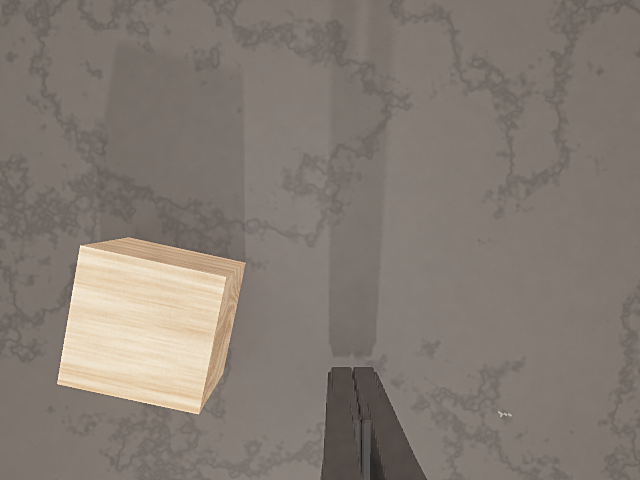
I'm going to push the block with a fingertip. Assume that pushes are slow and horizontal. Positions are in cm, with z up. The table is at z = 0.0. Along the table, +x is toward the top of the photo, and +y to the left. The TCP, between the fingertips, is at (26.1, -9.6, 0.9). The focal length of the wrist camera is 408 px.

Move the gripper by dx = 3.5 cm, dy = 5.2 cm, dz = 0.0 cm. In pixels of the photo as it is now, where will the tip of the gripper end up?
(204, 298)

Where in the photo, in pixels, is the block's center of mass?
(160, 317)

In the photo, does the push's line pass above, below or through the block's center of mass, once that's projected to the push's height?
Above it

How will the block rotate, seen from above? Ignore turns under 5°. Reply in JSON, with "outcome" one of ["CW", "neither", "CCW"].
{"outcome": "CCW"}

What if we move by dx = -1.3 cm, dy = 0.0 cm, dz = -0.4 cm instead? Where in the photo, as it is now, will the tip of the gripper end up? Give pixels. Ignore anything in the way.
(351, 423)
